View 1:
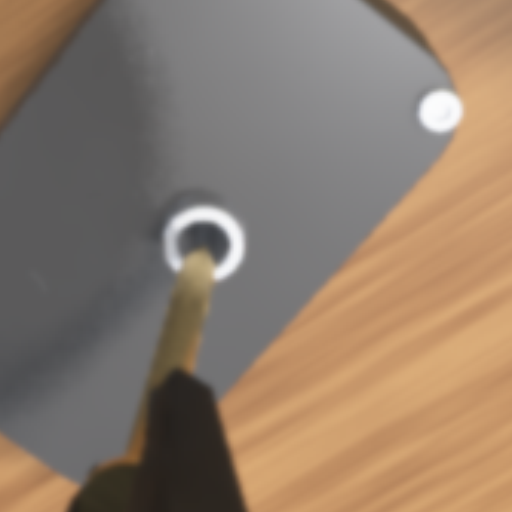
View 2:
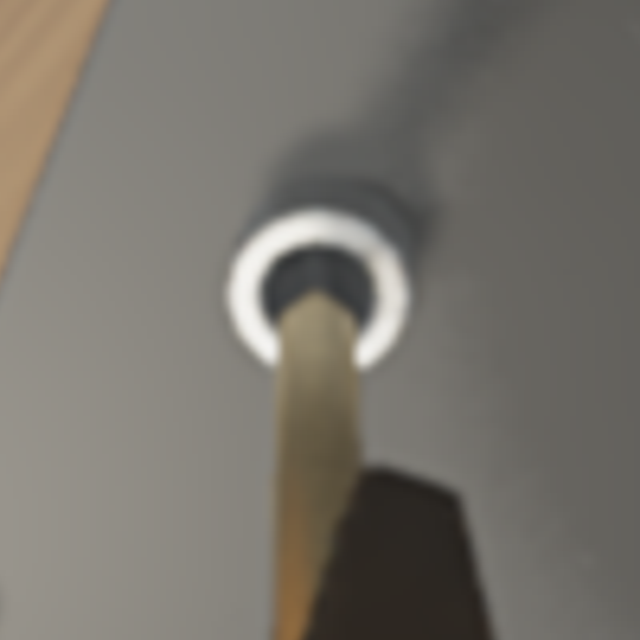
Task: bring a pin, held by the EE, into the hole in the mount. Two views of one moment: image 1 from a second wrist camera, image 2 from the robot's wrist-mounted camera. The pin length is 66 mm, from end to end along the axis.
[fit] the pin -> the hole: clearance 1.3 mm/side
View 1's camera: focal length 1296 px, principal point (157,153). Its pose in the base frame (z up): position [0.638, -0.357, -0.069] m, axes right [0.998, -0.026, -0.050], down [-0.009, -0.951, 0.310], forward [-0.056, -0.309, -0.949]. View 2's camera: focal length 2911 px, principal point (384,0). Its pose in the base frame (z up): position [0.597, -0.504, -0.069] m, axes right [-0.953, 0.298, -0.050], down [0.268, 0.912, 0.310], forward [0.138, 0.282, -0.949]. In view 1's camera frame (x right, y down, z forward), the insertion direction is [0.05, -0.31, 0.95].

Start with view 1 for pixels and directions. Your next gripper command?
Swing the pin's back end 5° to the right and 2° toward the viewer, pivoting on its tip. Then guide it straight in.
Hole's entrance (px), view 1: (203,245)
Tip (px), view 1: (203,247)
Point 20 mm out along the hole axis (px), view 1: (201,301)
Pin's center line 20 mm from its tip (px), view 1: (187,308)
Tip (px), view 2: (316,296)
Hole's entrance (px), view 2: (317,298)
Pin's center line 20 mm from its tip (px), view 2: (318,410)
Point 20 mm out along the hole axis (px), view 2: (294,431)
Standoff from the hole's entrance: 0 mm
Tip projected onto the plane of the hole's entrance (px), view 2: (316,294)
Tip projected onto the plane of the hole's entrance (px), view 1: (203,247)
